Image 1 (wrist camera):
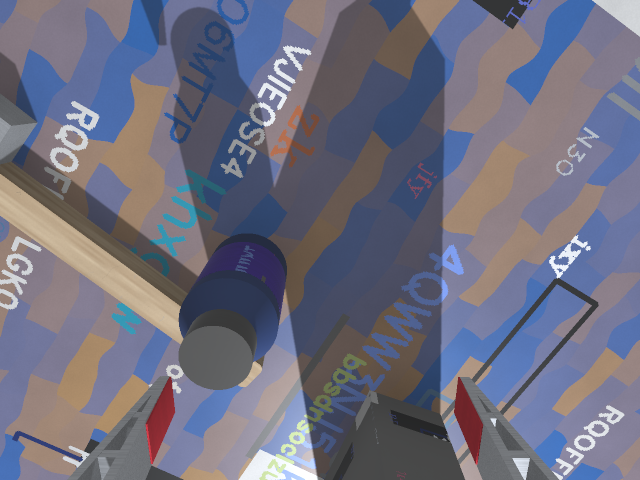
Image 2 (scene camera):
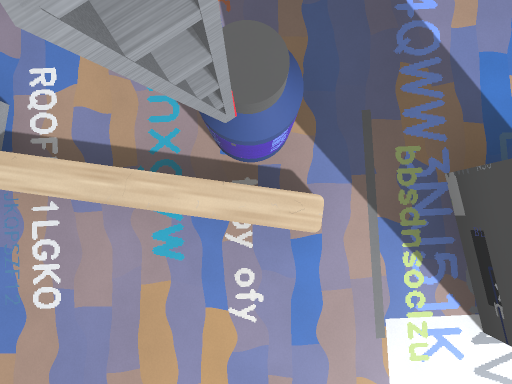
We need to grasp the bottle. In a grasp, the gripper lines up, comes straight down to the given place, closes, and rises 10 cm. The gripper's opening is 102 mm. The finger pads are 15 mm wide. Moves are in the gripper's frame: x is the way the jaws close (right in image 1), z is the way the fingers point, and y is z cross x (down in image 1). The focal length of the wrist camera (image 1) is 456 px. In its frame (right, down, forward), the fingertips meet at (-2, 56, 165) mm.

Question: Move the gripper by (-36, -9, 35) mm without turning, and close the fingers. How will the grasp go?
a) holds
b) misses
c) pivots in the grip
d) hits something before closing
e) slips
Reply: a

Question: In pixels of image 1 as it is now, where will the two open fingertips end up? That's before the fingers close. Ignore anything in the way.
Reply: (110, 323) and (349, 324)

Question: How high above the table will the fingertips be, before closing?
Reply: 65 mm
